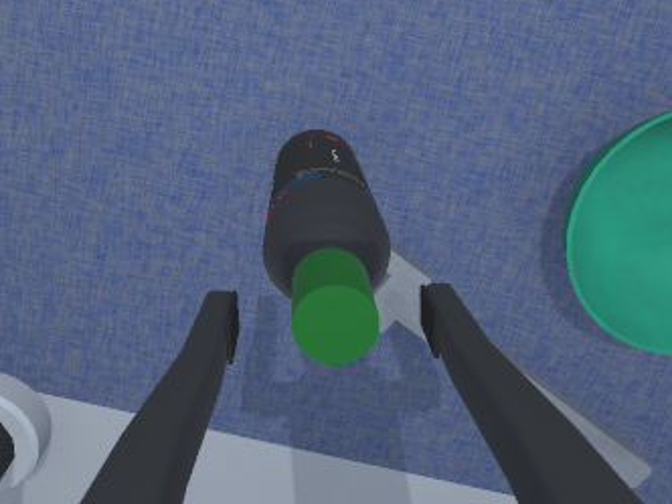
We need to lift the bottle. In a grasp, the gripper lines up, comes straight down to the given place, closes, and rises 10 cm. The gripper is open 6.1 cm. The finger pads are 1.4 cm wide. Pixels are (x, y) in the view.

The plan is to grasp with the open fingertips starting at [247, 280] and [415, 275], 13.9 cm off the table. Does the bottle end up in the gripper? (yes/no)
yes
